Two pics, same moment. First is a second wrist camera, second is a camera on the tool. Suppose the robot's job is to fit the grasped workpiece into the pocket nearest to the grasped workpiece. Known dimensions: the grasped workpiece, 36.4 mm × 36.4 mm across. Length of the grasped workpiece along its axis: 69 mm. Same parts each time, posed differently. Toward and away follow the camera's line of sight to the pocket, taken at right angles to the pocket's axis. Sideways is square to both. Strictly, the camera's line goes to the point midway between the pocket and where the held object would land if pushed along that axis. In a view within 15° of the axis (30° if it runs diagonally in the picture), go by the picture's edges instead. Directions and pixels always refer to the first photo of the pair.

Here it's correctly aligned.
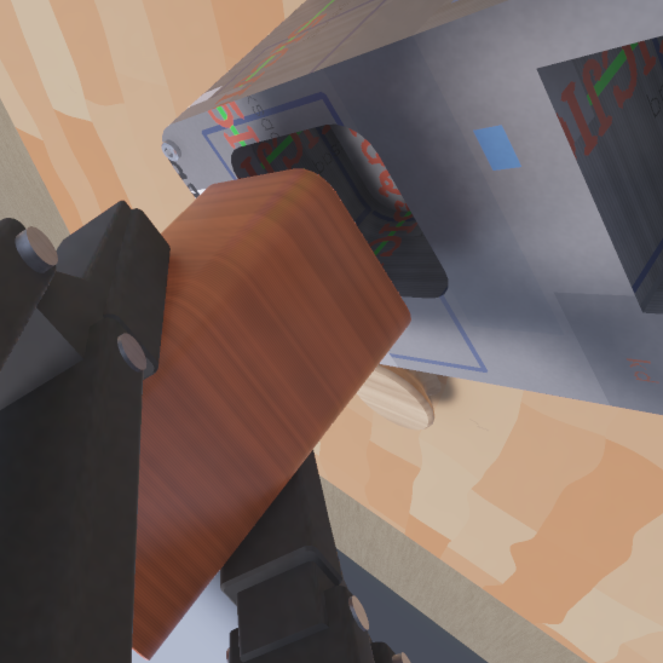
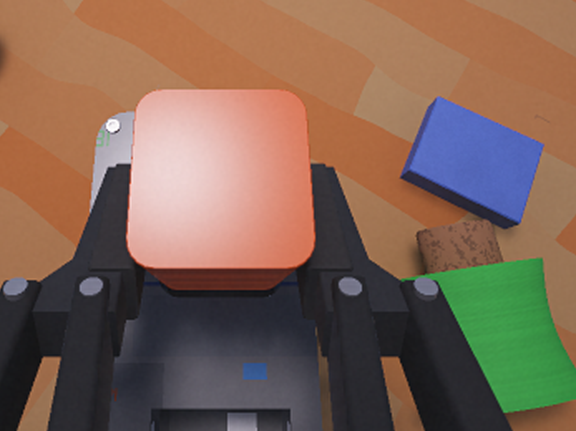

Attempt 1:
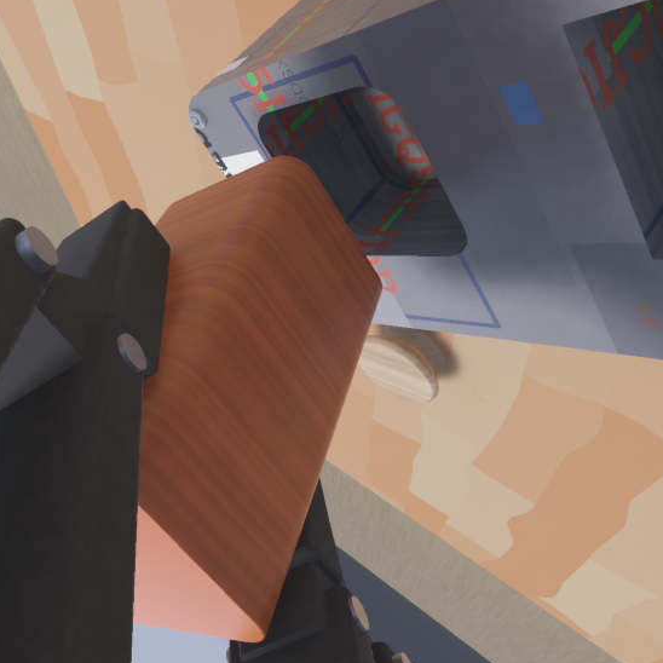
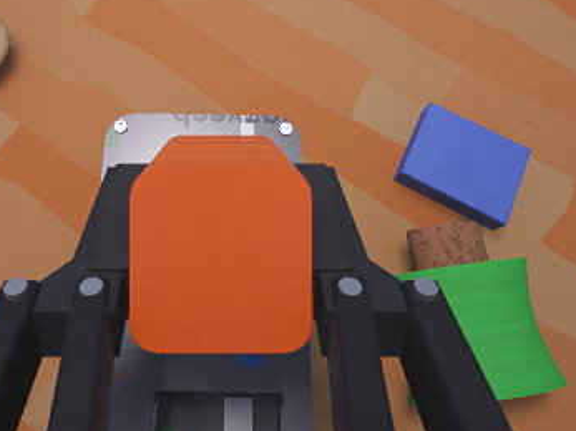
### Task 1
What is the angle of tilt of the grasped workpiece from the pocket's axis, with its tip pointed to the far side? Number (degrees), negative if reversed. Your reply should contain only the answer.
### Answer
+20.5

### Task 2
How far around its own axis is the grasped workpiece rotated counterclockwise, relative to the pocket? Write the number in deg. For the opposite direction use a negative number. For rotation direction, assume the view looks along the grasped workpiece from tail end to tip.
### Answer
+0.9

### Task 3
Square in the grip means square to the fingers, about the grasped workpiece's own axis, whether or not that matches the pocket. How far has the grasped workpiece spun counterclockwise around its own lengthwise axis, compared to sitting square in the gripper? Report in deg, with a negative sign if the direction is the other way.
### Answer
0.0

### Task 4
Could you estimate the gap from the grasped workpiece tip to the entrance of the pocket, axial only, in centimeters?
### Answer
2.10 cm

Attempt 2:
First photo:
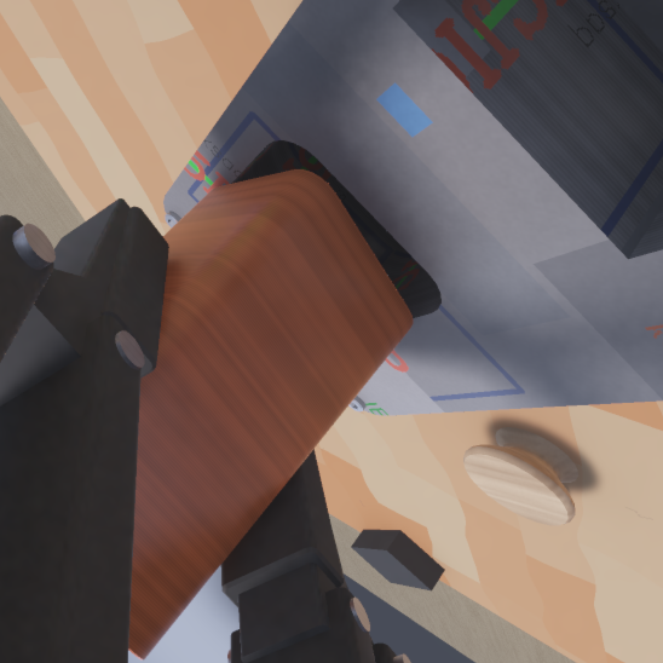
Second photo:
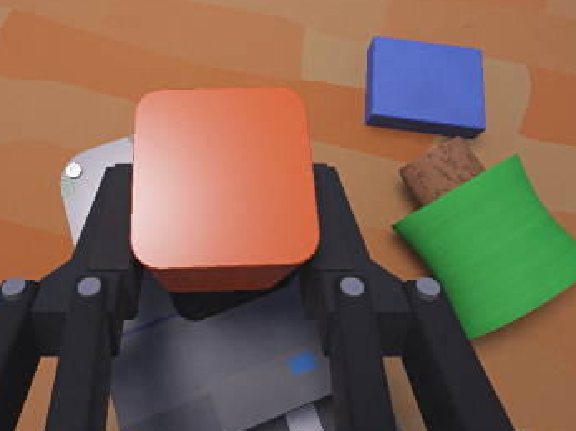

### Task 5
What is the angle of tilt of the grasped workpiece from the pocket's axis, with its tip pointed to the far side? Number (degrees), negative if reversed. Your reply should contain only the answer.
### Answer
+0.1

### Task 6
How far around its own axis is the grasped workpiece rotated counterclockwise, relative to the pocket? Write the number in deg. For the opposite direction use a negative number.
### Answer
-17.8

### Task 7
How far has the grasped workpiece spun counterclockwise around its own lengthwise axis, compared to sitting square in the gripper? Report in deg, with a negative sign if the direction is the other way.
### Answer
+1.9

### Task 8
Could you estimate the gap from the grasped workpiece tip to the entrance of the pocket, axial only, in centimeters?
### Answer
0.06 cm

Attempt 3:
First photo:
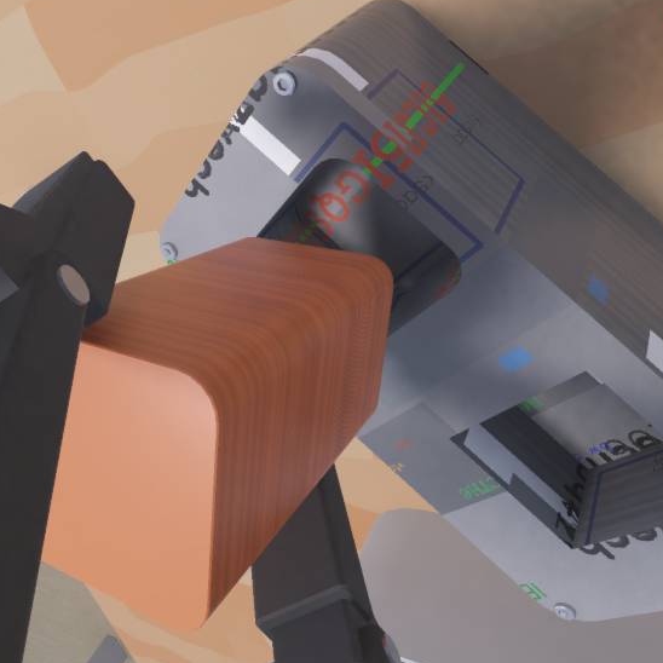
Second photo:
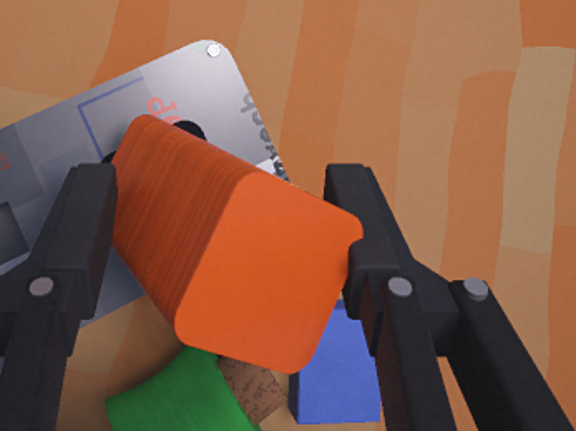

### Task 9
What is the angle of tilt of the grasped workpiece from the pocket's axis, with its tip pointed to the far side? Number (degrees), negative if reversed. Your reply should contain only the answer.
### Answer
+17.6

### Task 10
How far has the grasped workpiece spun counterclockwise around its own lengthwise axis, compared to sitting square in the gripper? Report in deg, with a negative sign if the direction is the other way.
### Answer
-28.9

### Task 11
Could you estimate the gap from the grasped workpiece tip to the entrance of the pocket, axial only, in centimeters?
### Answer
2.10 cm

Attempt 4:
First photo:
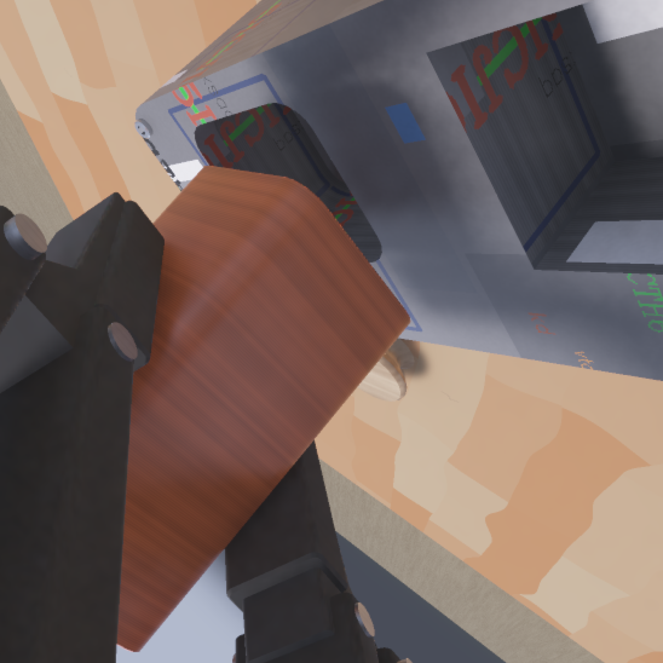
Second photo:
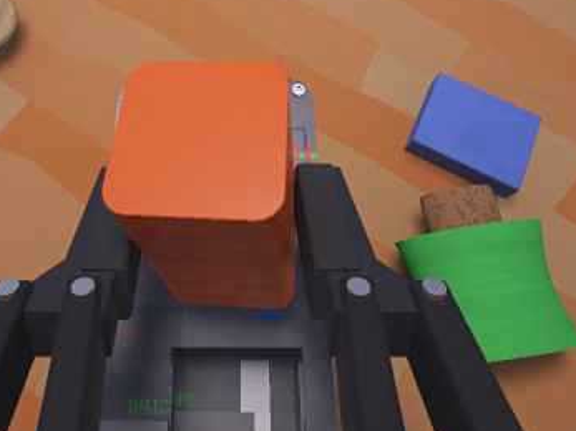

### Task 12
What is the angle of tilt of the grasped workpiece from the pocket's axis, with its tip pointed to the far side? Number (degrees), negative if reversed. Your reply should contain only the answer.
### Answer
-11.9

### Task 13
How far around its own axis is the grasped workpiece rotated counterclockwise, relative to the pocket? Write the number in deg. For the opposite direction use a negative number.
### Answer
-4.6

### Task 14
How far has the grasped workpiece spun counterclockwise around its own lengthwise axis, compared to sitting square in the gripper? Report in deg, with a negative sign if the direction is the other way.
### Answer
-5.5

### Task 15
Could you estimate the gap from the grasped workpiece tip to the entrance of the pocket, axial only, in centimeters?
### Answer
1.56 cm
